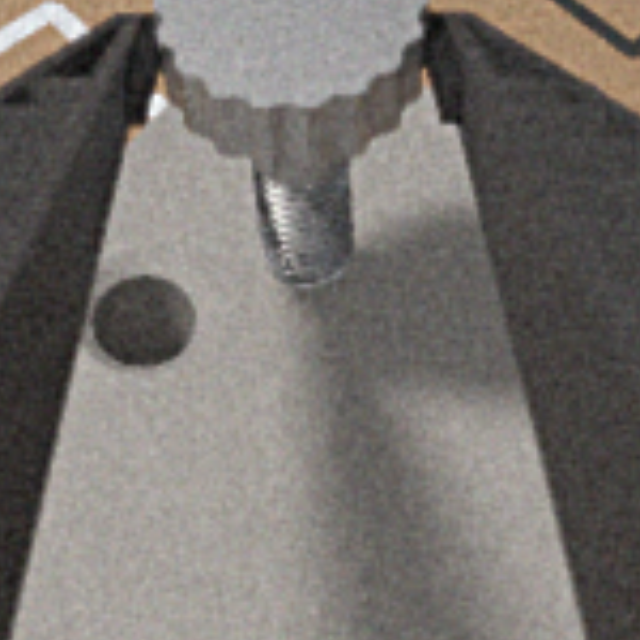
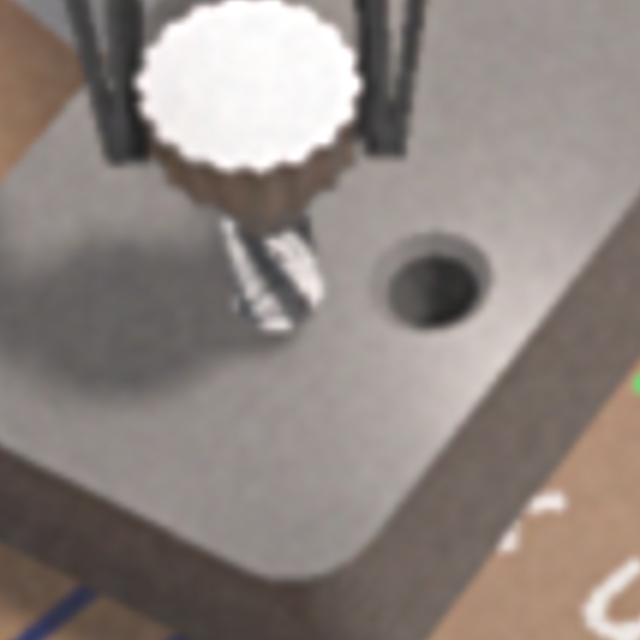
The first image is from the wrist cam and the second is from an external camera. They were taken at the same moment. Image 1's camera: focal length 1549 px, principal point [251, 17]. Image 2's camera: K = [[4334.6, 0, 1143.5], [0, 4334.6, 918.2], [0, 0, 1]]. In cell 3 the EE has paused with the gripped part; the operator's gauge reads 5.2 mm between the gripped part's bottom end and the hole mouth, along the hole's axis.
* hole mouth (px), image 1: [144, 310]
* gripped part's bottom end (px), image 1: [307, 250]
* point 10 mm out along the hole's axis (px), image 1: [142, 259]
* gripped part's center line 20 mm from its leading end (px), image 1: [299, 136]
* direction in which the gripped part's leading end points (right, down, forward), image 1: [0.07, 0.66, 0.75]
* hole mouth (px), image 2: [430, 282]
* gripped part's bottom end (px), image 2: [278, 299]
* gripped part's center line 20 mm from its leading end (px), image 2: [264, 194]
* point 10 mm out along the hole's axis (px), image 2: [416, 231]
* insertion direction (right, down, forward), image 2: [0.01, 0.47, 0.88]
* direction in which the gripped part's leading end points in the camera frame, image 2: [-0.09, 0.47, 0.88]
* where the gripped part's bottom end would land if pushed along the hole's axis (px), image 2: [286, 324]
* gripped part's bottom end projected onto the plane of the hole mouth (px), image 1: [304, 276]
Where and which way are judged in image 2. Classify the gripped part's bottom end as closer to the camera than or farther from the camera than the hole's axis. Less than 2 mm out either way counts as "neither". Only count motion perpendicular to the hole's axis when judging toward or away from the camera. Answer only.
neither
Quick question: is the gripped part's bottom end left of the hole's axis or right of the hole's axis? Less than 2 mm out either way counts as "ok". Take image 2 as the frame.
left
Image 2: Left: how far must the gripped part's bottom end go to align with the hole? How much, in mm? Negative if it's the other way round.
-17.8
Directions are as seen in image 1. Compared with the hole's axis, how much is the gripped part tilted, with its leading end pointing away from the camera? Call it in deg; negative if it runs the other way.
+0.3
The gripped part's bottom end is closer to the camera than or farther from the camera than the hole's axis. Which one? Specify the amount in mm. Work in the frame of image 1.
5.2 mm farther
